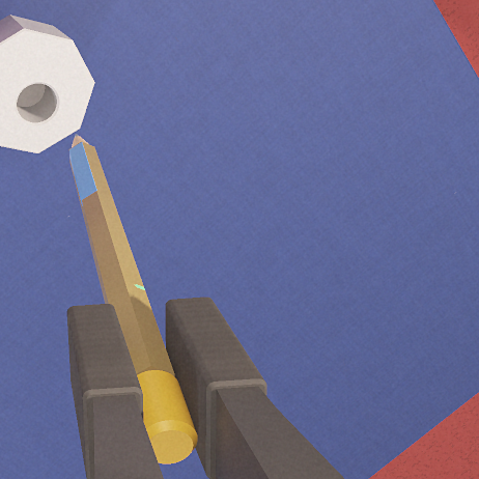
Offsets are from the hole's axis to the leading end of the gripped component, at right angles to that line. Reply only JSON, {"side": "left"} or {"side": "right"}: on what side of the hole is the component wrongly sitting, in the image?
{"side": "right"}
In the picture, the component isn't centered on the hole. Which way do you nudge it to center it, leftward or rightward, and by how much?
Leftward, 5.1 mm
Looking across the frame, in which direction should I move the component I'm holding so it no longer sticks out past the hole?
To the left.
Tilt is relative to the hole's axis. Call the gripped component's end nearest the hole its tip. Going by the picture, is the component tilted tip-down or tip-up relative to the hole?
tip-up
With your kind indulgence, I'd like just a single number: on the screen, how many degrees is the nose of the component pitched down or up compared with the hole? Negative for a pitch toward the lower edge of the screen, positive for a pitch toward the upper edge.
+3°
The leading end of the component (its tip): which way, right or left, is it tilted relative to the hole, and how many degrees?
Right, 9°
